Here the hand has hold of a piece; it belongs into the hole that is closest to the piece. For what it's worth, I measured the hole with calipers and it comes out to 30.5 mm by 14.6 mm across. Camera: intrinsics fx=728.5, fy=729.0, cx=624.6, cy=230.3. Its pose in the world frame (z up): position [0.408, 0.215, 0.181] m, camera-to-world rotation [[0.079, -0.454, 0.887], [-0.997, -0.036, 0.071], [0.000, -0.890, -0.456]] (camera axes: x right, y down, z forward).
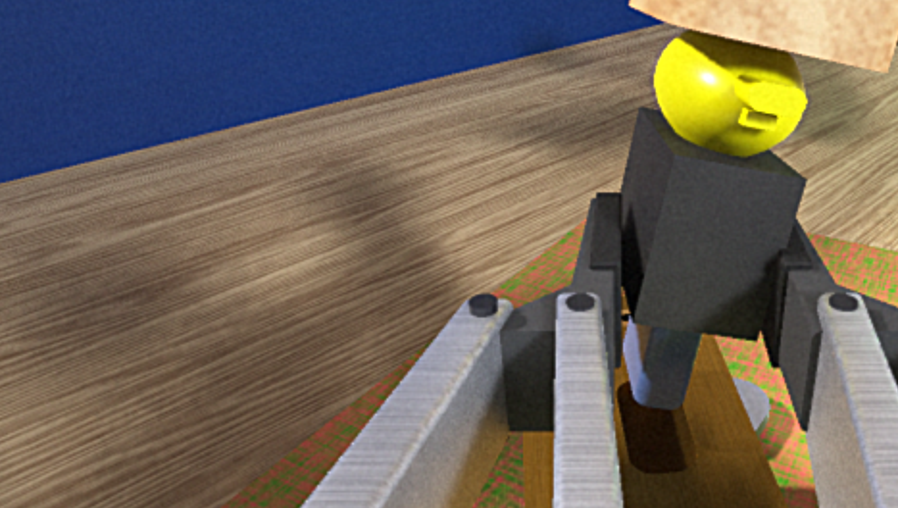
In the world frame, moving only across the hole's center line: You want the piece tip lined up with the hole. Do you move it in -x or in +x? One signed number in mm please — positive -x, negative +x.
5.2
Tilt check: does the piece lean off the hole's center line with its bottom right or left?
left
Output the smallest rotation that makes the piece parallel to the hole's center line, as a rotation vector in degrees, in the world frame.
[-12, -9, 0]
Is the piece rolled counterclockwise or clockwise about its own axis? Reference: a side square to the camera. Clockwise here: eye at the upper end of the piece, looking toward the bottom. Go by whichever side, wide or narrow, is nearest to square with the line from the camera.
counterclockwise
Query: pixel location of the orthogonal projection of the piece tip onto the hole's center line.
(655, 391)
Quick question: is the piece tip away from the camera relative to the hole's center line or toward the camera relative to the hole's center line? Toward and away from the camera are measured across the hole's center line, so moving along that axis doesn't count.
away
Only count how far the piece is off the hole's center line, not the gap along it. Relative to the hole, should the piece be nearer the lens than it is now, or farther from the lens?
Nearer
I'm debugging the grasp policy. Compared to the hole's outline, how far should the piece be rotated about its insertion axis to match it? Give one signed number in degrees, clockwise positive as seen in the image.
-2°
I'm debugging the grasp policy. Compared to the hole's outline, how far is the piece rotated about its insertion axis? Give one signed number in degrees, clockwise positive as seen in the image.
2°
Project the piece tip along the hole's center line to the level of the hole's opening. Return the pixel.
(649, 405)
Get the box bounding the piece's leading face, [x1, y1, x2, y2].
[623, 346, 680, 409]
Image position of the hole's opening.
(654, 421)
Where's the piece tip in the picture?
(650, 375)
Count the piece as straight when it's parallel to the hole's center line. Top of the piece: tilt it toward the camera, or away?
Toward
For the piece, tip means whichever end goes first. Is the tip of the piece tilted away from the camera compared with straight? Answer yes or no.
no
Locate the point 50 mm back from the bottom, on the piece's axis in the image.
(706, 162)
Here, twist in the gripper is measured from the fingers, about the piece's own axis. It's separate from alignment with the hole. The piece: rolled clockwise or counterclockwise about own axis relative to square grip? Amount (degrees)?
counterclockwise, 7°
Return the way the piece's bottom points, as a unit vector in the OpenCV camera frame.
[-0.22, 0.92, 0.31]
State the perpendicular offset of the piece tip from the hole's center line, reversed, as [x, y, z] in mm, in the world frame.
[-5.2, -1.3, 0.0]
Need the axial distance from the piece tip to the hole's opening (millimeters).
8.6 mm
